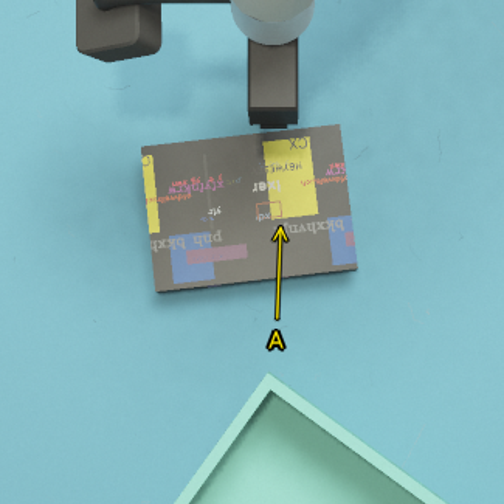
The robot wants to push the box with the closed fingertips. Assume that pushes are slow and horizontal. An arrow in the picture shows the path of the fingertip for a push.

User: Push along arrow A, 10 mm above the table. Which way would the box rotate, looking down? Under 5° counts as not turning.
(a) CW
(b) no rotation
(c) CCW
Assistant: c
